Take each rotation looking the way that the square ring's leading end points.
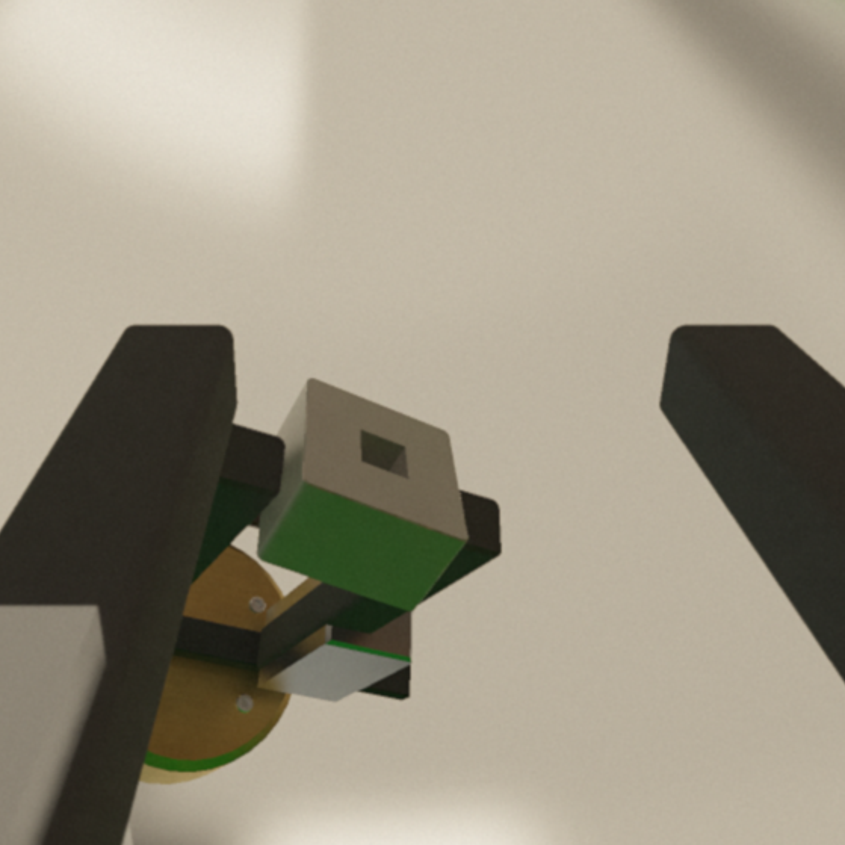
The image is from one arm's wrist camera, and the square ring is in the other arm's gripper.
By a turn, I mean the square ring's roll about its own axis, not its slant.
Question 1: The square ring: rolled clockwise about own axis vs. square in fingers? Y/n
No
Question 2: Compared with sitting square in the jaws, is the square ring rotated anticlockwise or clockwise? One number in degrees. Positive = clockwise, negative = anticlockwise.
-5.8
